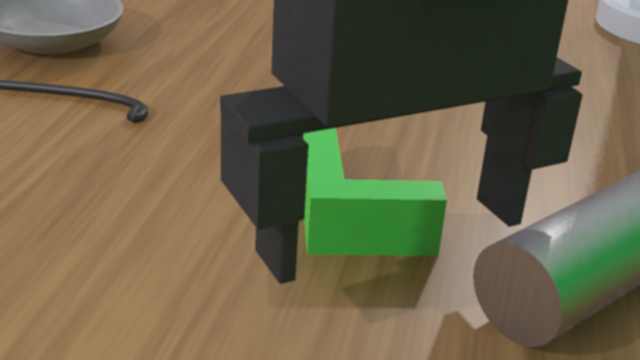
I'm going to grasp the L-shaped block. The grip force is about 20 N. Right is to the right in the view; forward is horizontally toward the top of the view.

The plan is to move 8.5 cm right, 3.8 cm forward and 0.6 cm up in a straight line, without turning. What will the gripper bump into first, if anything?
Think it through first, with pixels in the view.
Path of the gripper's tip: [393, 236] to [594, 183]
Height above the table: 2.9 cm to 3.5 cm
After 1.5 cm, a finger hits the steel rod at [552, 215].
Answer: The steel rod
